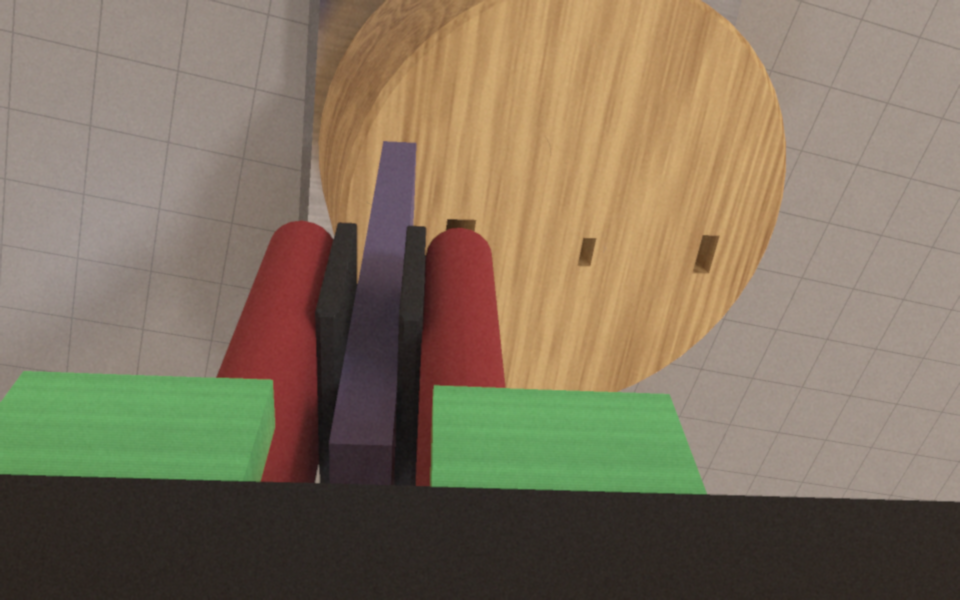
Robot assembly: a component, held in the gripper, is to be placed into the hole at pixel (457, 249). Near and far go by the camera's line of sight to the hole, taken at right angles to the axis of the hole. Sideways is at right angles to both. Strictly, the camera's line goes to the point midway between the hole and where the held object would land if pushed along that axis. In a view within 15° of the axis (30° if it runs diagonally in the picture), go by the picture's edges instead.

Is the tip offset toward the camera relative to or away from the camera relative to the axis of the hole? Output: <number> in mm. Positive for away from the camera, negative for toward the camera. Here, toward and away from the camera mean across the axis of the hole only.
-25.6
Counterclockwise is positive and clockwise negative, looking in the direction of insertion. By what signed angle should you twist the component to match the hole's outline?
-4°
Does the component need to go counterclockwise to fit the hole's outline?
No
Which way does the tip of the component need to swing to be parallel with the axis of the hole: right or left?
left
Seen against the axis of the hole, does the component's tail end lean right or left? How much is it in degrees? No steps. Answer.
left, 11°
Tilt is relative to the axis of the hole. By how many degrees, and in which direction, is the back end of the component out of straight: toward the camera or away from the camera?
5°, toward the camera
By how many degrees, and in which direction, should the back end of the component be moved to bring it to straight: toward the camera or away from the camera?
5°, away from the camera
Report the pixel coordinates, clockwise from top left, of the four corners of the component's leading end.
(383, 141), (416, 142), (414, 213), (382, 211)
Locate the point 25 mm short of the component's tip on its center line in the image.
(390, 245)
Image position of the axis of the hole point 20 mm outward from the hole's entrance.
(483, 299)
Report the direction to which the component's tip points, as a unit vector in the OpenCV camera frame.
[-0.03, -0.49, 0.87]
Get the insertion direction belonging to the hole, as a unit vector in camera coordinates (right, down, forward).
[-0.24, -0.48, 0.84]
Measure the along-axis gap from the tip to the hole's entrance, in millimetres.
16.3 mm
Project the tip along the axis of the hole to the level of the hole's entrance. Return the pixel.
(383, 144)
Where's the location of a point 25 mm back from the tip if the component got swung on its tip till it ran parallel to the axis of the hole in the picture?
(429, 244)
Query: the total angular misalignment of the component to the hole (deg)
12°
